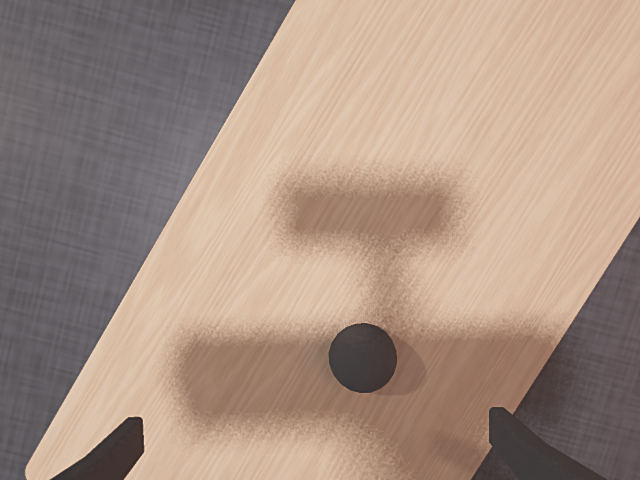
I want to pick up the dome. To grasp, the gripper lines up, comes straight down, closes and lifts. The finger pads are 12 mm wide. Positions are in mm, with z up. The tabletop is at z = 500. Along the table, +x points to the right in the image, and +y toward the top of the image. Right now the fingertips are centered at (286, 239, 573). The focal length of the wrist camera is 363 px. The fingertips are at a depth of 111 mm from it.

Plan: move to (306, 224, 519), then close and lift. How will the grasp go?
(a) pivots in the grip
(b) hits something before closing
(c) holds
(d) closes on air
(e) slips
d
